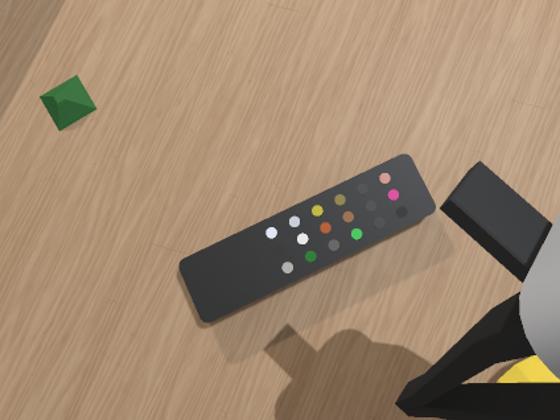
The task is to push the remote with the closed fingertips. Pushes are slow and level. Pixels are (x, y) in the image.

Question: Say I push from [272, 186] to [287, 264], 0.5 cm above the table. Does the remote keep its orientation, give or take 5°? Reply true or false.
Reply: false
